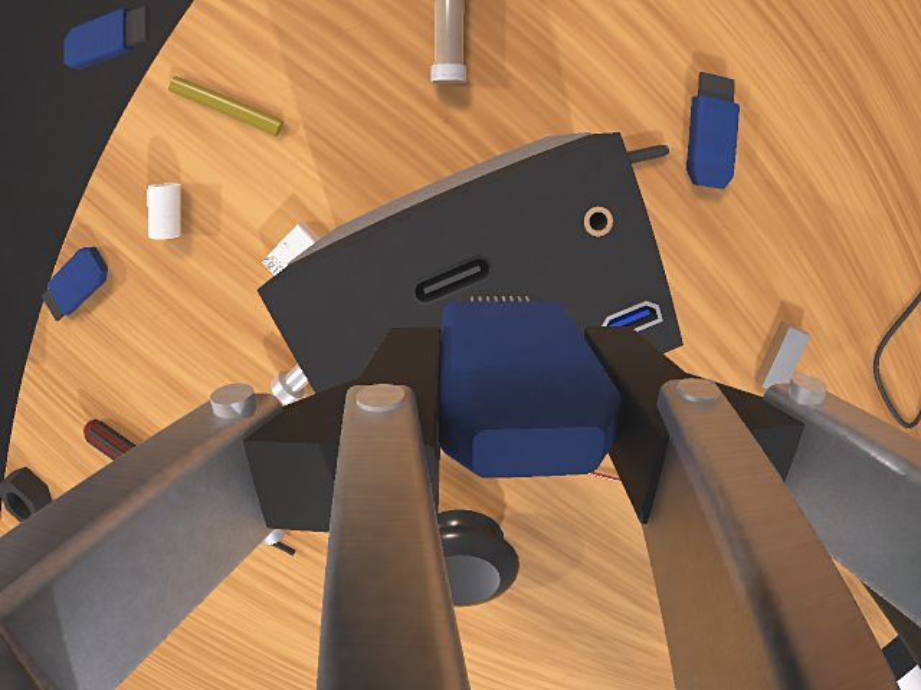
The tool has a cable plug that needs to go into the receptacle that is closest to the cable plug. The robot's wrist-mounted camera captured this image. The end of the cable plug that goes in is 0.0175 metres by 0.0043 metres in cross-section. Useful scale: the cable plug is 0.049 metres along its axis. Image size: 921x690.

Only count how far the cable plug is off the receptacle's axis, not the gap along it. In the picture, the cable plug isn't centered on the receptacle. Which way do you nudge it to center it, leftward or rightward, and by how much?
Leftward, 9.0 mm

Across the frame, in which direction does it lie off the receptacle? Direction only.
right

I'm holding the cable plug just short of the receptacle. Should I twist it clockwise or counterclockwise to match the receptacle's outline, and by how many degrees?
Counterclockwise, 23 degrees.
